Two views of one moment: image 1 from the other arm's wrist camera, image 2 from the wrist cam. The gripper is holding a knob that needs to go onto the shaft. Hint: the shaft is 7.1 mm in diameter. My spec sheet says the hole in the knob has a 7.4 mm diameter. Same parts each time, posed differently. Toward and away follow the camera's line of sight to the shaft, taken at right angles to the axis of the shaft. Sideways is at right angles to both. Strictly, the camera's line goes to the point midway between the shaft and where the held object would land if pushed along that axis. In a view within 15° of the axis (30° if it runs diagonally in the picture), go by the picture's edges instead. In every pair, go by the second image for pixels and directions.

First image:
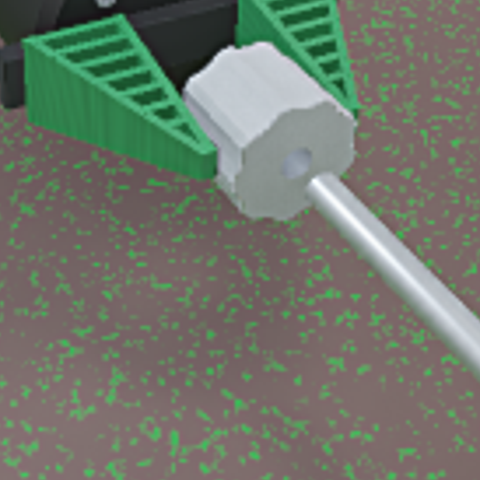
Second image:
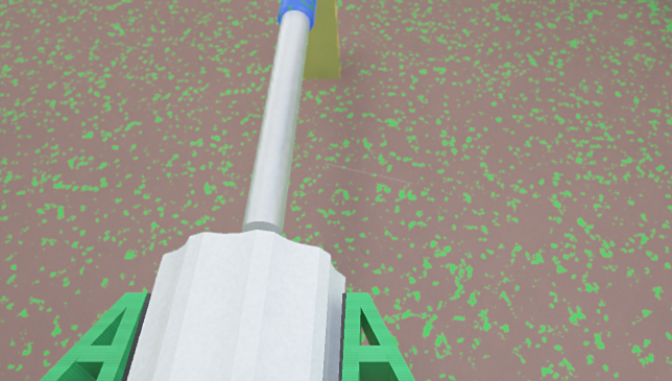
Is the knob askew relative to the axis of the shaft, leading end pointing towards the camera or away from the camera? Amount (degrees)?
0 degrees
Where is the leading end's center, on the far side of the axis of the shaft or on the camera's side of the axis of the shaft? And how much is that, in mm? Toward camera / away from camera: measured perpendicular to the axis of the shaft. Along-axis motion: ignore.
0.0 mm
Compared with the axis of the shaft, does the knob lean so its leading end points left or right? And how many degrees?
0 degrees
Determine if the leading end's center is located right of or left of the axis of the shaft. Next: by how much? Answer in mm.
0.0 mm
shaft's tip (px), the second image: (262, 231)
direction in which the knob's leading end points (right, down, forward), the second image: [0.00, -0.74, 0.67]

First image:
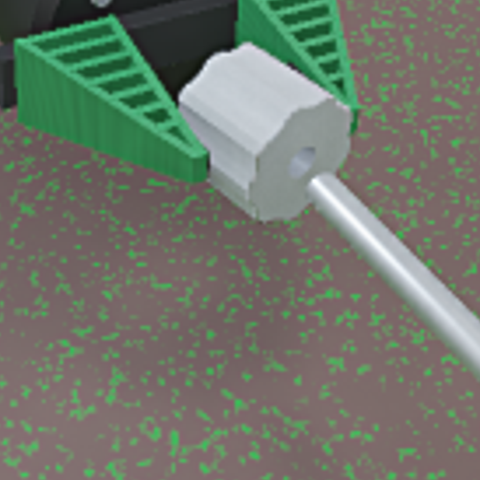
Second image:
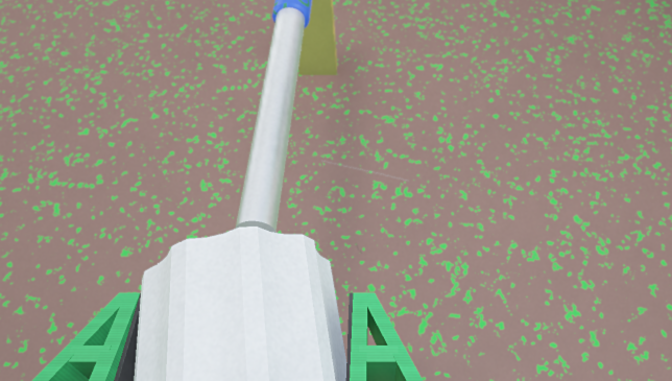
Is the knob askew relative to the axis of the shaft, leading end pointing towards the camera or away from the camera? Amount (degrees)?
4 degrees away
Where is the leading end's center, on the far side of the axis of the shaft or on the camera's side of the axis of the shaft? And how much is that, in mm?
0.5 mm to the far side
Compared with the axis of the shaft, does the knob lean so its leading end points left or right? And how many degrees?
11 degrees left
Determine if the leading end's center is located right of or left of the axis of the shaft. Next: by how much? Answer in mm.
1.3 mm left
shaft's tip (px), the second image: (255, 231)
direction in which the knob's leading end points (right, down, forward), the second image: [-0.21, -0.72, 0.66]

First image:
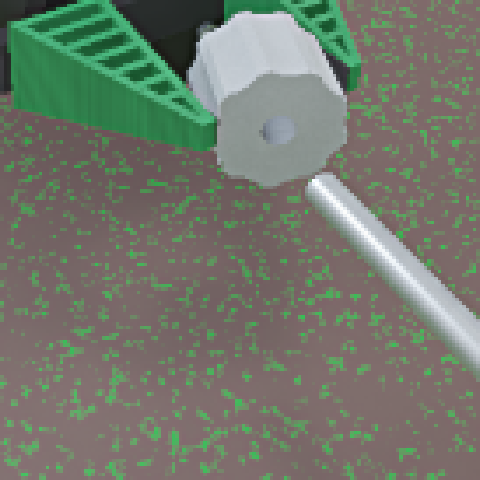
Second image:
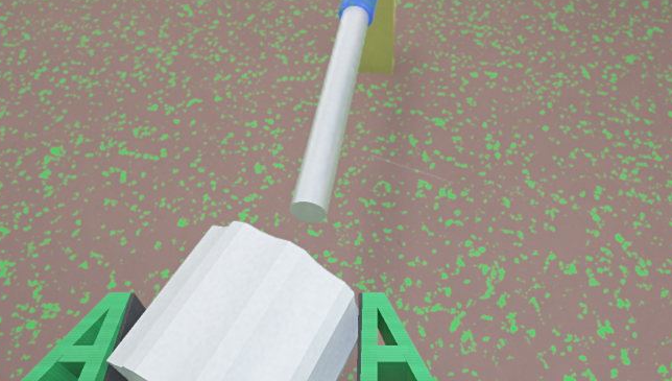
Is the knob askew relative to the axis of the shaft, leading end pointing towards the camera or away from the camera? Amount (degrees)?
6 degrees towards
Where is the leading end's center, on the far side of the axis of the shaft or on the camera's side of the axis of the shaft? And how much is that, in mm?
3.6 mm to the camera's side
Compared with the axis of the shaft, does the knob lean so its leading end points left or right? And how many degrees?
19 degrees right
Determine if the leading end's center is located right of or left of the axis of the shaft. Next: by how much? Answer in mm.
0.8 mm left
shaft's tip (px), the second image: (308, 212)
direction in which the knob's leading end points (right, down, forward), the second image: [0.44, -0.68, 0.58]

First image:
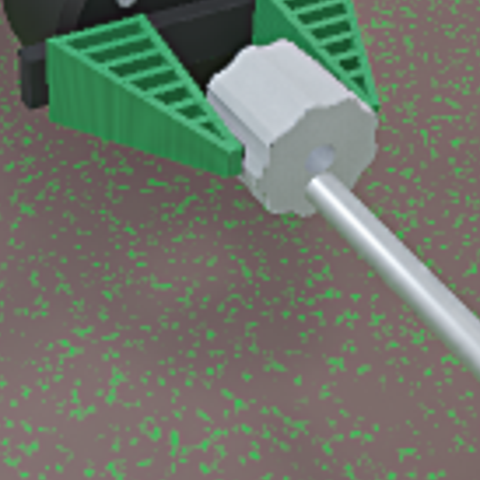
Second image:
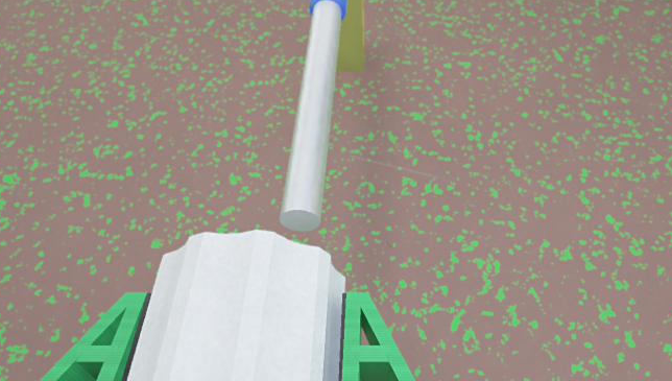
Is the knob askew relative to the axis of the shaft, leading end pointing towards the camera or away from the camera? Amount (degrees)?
1 degree away
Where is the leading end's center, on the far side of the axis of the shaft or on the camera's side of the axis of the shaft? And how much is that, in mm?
3.4 mm to the far side
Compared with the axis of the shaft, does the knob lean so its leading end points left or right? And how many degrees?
1 degree left
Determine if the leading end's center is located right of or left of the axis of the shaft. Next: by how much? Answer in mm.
6.1 mm left
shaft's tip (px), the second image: (299, 220)
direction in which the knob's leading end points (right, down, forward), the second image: [0.00, -0.74, 0.67]

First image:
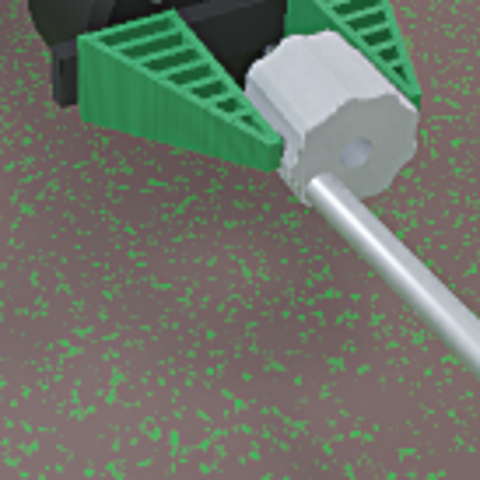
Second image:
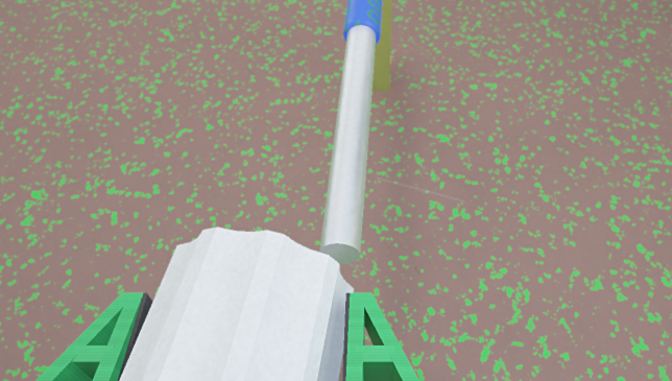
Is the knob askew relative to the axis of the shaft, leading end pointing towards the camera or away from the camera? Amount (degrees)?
0 degrees
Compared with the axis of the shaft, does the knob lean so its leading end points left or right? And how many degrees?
5 degrees right
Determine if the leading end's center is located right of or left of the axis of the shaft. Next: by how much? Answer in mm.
12.1 mm left
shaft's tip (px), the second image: (339, 254)
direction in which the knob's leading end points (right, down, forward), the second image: [0.12, -0.72, 0.69]

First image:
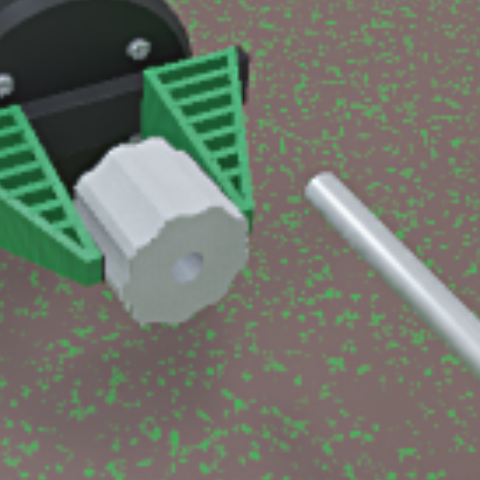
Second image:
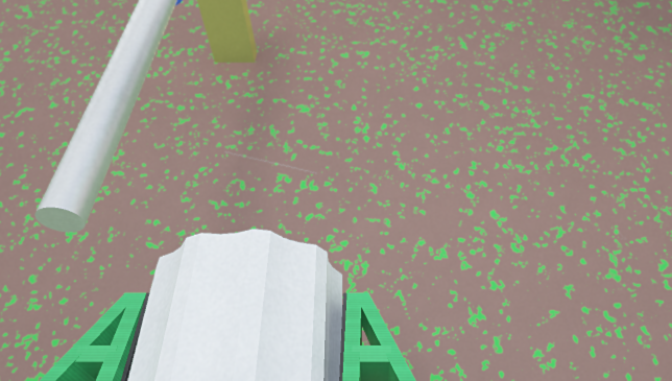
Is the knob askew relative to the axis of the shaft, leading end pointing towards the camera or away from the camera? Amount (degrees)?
1 degree away
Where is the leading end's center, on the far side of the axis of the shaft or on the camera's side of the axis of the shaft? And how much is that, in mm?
0.6 mm to the far side
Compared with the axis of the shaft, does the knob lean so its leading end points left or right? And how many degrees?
2 degrees left
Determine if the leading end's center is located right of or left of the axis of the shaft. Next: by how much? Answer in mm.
30.5 mm right
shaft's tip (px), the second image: (60, 220)
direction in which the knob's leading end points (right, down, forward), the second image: [-0.04, -0.74, 0.67]
